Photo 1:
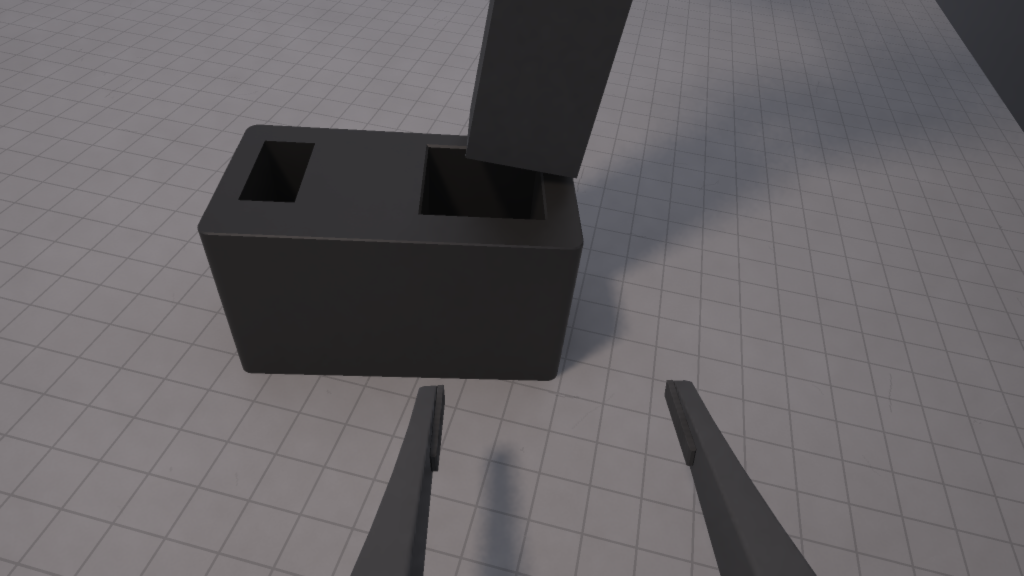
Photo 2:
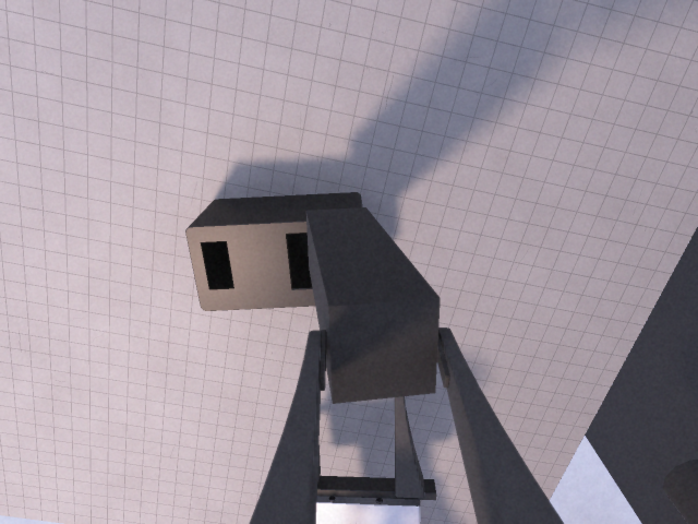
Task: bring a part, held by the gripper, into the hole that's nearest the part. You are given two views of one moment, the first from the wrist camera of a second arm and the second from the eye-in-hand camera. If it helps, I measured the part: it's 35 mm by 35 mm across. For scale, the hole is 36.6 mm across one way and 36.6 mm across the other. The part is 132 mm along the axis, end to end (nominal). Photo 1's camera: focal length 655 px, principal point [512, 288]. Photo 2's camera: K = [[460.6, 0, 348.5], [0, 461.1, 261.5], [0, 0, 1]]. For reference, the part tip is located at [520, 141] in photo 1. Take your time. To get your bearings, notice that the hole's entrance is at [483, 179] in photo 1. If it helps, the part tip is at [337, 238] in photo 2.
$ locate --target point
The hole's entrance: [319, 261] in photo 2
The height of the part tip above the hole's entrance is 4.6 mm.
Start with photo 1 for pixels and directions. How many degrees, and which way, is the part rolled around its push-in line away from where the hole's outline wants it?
1.9° clockwise.
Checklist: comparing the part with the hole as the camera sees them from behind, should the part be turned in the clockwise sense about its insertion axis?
No
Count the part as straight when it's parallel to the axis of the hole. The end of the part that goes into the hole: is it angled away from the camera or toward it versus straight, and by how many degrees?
Toward the camera, 4.4°
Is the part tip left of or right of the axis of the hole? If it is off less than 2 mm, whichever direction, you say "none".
Right
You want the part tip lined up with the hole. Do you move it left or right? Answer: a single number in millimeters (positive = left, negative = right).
10.8
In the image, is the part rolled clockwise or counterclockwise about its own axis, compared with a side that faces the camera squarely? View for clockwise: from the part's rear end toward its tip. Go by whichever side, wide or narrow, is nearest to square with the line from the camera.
Counterclockwise
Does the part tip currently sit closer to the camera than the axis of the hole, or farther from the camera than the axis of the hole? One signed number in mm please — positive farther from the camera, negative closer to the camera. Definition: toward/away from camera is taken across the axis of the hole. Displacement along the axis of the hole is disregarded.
16.9
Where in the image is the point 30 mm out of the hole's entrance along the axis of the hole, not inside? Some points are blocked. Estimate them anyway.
[488, 91]
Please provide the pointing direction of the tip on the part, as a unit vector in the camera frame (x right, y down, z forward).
[-0.21, 0.75, 0.62]
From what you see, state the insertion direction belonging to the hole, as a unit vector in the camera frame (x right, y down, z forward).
[-0.08, 0.72, 0.69]
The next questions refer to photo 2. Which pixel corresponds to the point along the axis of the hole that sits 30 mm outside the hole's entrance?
[316, 282]
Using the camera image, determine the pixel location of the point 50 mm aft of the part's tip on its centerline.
[349, 266]
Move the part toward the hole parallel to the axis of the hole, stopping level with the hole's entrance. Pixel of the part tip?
[337, 235]
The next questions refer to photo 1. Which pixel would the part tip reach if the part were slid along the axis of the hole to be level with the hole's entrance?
[519, 153]
